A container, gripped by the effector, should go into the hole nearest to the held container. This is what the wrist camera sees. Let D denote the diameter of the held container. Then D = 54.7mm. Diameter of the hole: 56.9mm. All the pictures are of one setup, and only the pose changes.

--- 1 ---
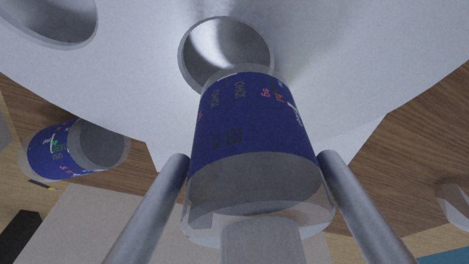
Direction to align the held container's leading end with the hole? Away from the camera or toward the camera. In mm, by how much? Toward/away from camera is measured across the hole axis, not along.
13.2 mm toward
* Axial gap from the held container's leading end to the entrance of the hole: 16.2 mm

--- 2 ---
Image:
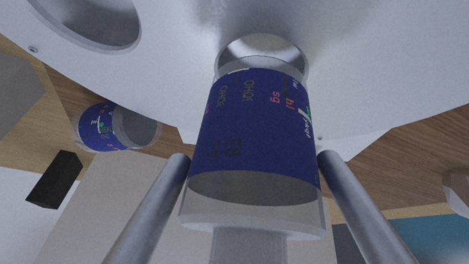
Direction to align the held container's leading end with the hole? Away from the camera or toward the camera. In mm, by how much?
2.7 mm away
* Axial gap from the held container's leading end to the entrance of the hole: 15.6 mm

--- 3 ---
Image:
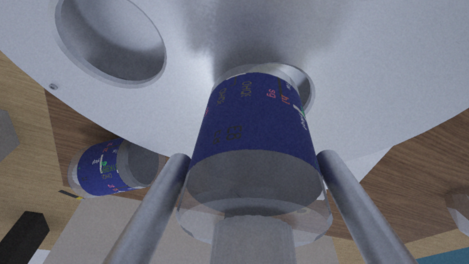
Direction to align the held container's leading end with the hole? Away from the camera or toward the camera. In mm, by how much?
11.7 mm away
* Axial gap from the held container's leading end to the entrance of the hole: 12.8 mm

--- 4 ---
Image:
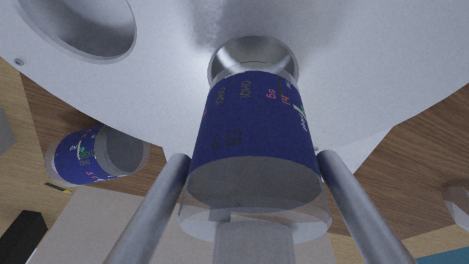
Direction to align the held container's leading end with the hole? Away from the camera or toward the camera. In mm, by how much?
3.2 mm toward
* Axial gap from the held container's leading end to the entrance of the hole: 16.3 mm

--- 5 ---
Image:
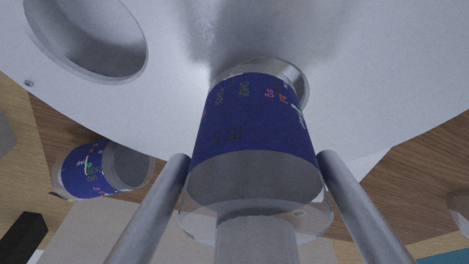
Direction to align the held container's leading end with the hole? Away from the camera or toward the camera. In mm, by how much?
4.4 mm away
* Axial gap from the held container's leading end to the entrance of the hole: 7.1 mm

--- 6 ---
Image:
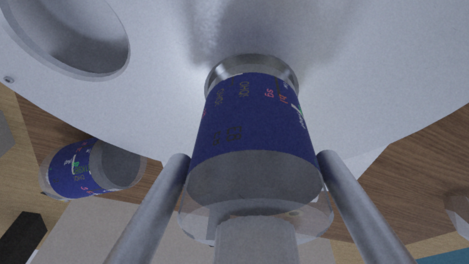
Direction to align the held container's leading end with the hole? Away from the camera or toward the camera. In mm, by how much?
0.0 mm
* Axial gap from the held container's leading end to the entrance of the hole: 5.6 mm

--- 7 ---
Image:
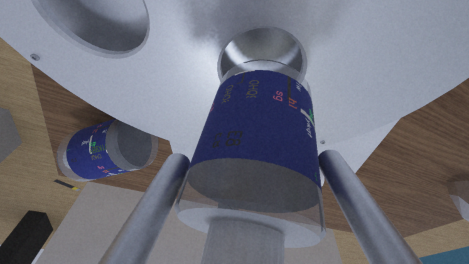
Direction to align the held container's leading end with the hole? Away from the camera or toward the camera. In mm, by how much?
3.8 mm toward
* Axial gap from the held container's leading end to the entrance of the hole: 22.3 mm

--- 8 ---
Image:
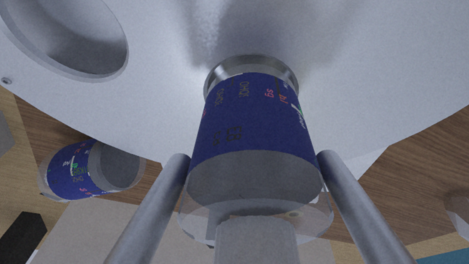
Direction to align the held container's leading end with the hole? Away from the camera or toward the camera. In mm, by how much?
0.0 mm
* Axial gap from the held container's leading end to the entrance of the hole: 4.4 mm
